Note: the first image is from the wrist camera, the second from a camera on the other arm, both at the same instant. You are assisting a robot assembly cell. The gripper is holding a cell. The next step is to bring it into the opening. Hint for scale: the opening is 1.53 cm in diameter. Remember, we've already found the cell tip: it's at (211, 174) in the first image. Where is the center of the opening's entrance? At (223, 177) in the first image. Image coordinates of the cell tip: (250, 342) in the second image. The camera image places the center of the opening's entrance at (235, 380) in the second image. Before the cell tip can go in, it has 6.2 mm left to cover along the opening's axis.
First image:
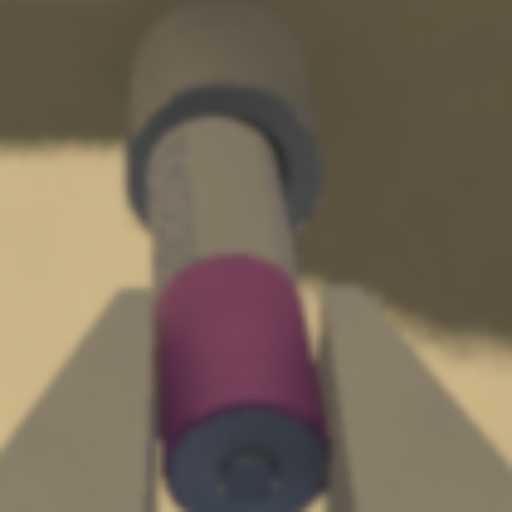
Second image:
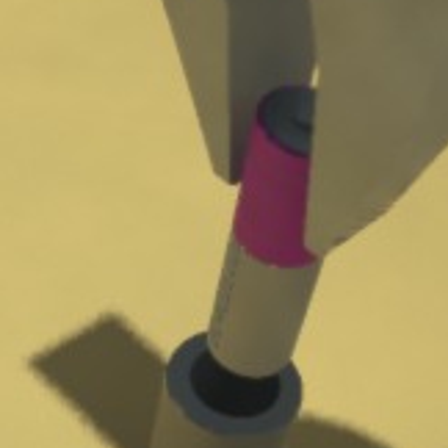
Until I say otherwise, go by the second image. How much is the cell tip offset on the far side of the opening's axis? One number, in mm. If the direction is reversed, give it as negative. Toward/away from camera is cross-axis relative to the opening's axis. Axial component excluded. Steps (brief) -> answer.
The second image: tip at (250, 342), opening at (235, 380)
The first image: tip at (211, 174), opening at (223, 177)
Let g be the gap along the axis, d the offset away from the second image's camera, and s the offset to the right in the second image
s ≈ 0.7 mm
In the second image it looks 6.7 mm out along the axis: 0.65 g + 0.76 d = 6.7
In the first image it looks -0.4 mm out along the axis: 0.42 g - 0.77 d - 0.48 s = -0.4
Solving: g = 6.2 mm, d = 3.5 mm
Answer: 3.5
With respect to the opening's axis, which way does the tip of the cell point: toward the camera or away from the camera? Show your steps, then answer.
If it were straight, the cell would be seen about 42° from end-on
It's seen about 37° from end-on
Its back end leans 42 - 37 = 5° toward the camera, so its tip points away from the camera
Answer: away
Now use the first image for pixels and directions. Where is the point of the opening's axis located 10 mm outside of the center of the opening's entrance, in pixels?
(225, 216)
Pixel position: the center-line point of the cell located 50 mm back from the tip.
(248, 471)
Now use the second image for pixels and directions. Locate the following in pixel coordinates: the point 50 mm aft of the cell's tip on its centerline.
(310, 120)
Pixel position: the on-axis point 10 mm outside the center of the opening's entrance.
(246, 341)
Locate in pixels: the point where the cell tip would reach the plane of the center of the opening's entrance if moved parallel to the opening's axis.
(243, 366)
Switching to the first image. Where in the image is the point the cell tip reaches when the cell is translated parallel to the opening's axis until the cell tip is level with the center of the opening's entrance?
(211, 151)
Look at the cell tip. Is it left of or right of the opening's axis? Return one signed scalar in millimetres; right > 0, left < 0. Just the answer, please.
-1.3
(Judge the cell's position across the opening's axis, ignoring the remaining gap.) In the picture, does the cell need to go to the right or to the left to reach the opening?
It needs to go to the right.
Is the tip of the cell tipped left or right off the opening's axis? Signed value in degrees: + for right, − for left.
-3
